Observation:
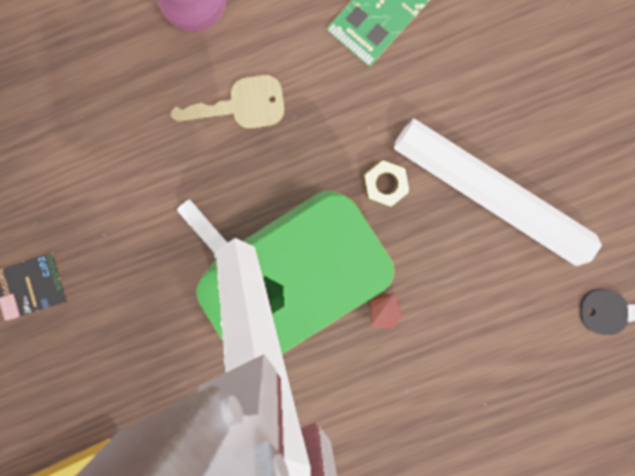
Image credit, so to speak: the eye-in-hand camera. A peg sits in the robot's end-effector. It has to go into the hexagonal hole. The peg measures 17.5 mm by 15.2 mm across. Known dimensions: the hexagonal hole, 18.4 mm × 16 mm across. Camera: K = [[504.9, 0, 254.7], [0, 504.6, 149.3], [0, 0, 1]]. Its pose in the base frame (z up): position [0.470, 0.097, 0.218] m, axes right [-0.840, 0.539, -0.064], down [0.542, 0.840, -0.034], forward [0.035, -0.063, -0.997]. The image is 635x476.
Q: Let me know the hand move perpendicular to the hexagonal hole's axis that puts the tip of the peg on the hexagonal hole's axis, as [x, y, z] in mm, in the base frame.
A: [0.9, 22.4, 0.0]
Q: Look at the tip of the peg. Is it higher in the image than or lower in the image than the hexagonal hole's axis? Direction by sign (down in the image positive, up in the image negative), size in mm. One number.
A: -19.3
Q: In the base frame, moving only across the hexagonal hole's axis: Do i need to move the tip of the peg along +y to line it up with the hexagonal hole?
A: yes
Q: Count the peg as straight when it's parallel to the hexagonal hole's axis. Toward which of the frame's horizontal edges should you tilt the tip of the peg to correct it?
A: Toward the bottom edge
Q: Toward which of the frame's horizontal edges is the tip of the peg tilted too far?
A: Toward the top edge
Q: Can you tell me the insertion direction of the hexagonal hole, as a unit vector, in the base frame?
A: [0.00, 0.00, -1.00]
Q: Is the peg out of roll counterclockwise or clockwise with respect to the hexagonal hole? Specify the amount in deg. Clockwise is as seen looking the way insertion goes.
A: 0°
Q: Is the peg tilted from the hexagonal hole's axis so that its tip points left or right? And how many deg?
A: left, 10°
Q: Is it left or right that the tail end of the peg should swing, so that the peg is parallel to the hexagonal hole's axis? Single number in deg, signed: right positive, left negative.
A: -10
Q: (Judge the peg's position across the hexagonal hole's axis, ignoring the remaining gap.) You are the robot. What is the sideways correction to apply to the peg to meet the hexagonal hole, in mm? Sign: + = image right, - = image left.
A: +11.3 mm
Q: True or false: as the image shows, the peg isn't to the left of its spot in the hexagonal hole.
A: False
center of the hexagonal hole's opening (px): x=266, y=296
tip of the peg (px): x=235, y=259
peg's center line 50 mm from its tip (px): x=247, y=332
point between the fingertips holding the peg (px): x=265, y=414
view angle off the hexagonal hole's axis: 14°
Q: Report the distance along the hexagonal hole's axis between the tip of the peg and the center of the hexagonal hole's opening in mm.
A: Can't tell exactly from nearly end-on: about 4 to 28 mm. A look from the side would settle it.
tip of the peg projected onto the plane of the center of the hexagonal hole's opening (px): x=240, y=251
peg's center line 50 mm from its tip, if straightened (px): x=219, y=289
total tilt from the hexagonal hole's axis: 19°
